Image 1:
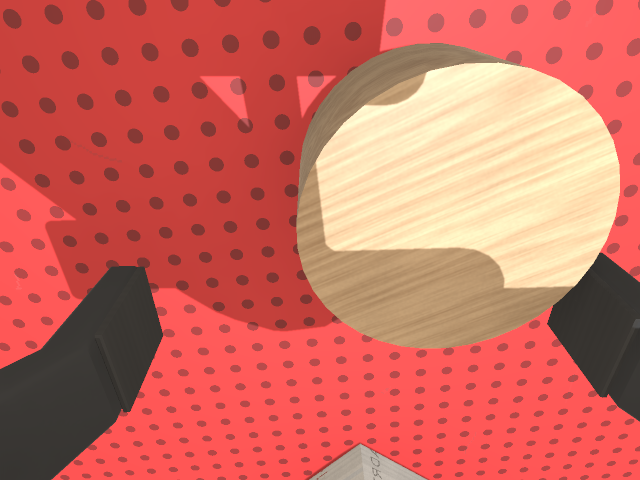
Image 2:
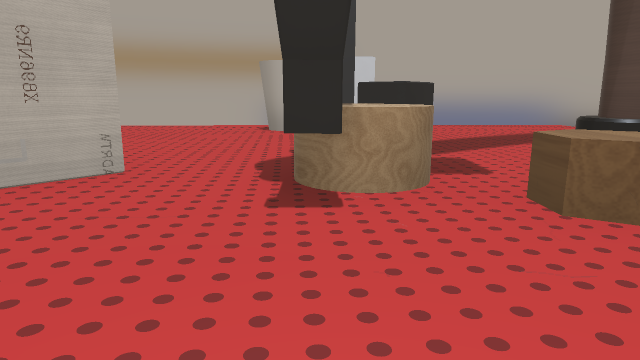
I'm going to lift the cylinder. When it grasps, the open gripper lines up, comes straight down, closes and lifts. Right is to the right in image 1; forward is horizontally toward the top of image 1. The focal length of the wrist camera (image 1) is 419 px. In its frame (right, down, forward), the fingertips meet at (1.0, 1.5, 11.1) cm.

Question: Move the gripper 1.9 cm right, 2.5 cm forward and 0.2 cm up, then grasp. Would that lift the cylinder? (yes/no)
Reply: yes

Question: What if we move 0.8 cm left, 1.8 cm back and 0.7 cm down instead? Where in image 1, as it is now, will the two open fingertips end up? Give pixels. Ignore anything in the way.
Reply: (148, 336) and (504, 325)

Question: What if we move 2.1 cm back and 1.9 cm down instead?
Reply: (185, 315) and (509, 305)
